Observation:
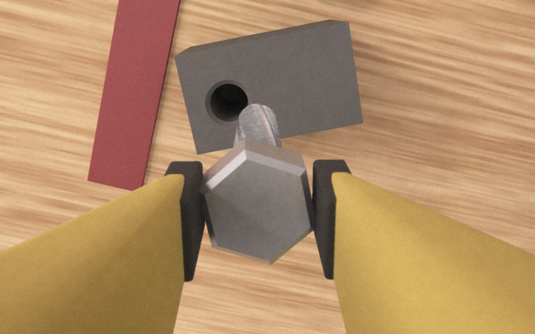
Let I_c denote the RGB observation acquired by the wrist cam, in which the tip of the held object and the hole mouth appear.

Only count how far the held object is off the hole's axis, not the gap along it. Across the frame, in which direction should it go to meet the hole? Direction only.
left
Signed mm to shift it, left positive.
12.7 mm
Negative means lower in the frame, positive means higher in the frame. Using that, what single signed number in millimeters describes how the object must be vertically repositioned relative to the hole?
+2.7 mm
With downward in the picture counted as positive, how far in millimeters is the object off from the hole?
+2.7 mm
